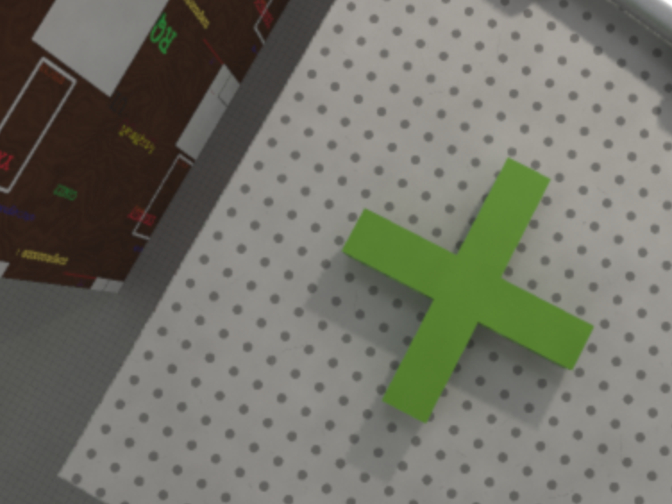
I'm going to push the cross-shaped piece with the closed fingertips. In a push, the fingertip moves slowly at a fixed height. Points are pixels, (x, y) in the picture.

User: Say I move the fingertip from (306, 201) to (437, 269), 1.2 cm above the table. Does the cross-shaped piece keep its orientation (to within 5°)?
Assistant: Yes.
